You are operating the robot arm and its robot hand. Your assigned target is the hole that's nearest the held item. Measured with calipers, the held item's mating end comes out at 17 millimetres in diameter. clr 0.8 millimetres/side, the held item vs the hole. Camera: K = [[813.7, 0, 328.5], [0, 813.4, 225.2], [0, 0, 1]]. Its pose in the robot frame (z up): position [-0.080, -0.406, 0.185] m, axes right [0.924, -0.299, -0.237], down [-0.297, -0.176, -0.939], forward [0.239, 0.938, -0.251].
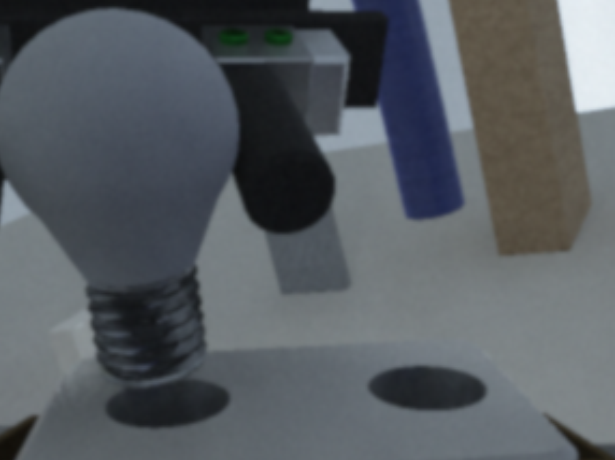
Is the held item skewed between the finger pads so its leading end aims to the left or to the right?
right

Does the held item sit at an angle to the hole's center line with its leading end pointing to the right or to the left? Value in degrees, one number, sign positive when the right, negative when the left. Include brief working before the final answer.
Leading end at x=154, y=361
50 mm back along its center line: x=106, y=34
If it were straight, that would be at x=137, y=31
The difference has a component of 29.2 px to the left
At about 7.44 px/mm, that's 29.2 / 7.44 = 3.9 mm
Its rear end leans asin(3.9 / 50) = 4° that way, so its leading end points to the right
Answer: +4

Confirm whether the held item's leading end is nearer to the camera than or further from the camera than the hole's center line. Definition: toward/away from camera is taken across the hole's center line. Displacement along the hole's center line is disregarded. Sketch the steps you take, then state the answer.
Leading end at x=154, y=361, hole at x=168, y=401
Gap along the axis ≈ 4.5 mm
Pushed straight in, it lands at x=155, y=389
Its miss has a component of 13.9 px further from the camera
Scale that way ≈ 2.48 px/mm
Offset = 13.9 / 2.48 = 5.6 mm
Answer: further

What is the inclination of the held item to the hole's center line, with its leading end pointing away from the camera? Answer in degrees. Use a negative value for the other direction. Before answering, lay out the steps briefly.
If it were straight, the held item would be seen about 70° from end-on
It's seen about 61° from end-on
Its rear end leans 70 - 61 = 9° nearer to the camera, so its leading end points further from the camera
Answer: +9

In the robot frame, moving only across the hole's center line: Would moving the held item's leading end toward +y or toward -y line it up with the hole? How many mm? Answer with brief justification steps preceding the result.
Move to the right ≈ 1.9 mm, along [0.97, -0.09, -0.24]
Move further from the camera ≈ -5.6 mm, along [0.08, 1.00, -0.02]
y: 1.9 × -0.09 + -5.6 × 1.0 = -5.8 mm
Answer: -y, 5.8 mm

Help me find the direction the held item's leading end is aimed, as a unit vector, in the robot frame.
[-0.15, 0.16, -0.98]

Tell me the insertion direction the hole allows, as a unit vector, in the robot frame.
[-0.24, 0.00, -0.97]

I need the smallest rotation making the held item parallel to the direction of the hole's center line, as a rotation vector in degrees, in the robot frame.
[-9, 5, 2]

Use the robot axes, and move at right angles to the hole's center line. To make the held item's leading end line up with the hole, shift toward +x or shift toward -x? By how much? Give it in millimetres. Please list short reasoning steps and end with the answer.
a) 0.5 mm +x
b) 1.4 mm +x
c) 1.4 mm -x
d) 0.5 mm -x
Move to the right ≈ 1.9 mm, along [0.97, -0.09, -0.24]
Move further from the camera ≈ -5.6 mm, along [0.08, 1.00, -0.02]
x: 1.9 × 0.97 + -5.6 × 0.08 = 1.4 mm
Answer: b

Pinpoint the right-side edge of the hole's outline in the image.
x=230, y=396

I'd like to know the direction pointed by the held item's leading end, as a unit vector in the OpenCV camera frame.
[0.05, 0.93, 0.36]
